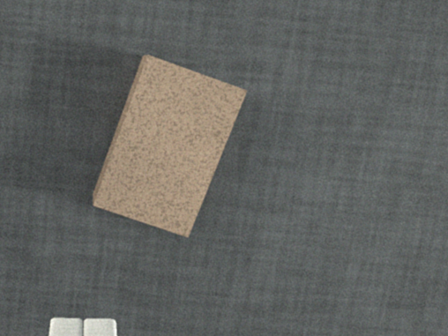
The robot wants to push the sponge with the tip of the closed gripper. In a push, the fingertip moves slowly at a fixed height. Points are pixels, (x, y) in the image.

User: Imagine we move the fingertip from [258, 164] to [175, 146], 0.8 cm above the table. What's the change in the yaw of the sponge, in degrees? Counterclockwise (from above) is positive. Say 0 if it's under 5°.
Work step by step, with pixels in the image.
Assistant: In the image, it goes mostly left.
The center of mass is at [165, 145].
The push's line passes through the center of mass.
Pushing left, through the center of mass, slides it with almost no turn.
Answer: 0
